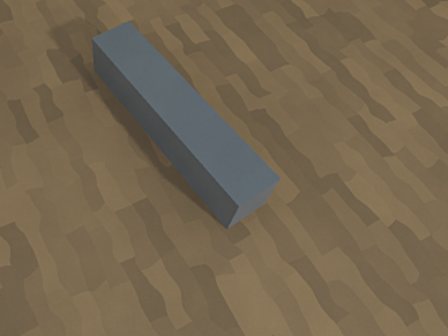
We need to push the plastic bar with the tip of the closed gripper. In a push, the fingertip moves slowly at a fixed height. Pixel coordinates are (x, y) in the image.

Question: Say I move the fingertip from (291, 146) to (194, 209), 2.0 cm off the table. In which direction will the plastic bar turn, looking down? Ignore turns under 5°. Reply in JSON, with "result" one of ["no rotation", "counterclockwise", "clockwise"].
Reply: {"result": "clockwise"}
